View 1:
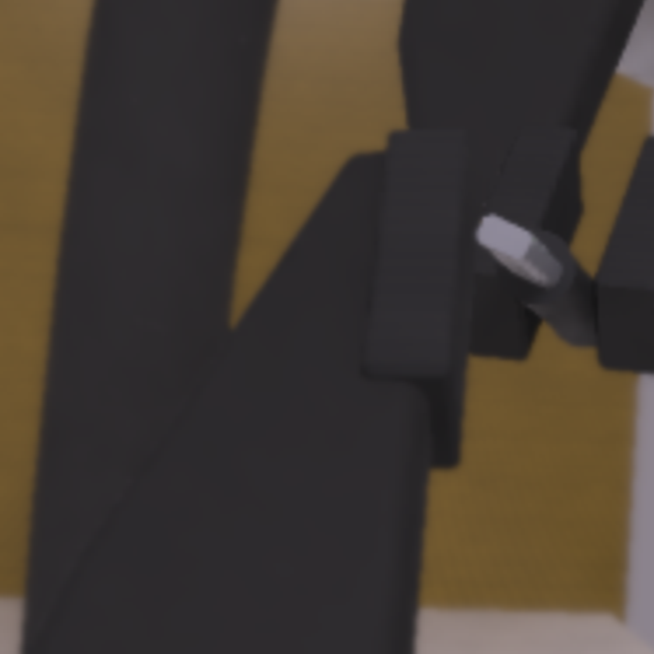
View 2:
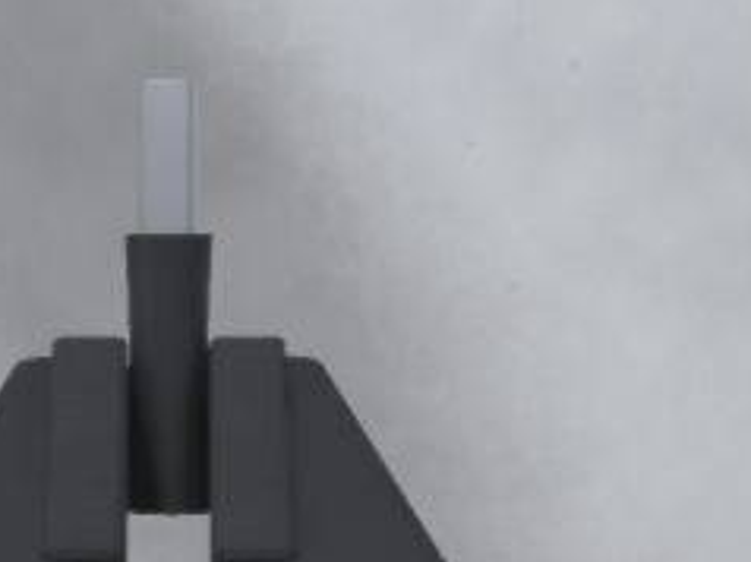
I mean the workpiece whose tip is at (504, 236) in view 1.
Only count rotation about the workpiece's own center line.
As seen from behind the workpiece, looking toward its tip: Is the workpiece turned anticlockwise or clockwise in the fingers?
Anticlockwise
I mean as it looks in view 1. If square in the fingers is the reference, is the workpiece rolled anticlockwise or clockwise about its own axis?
Clockwise
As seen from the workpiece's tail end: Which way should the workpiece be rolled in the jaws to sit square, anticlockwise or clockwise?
Clockwise
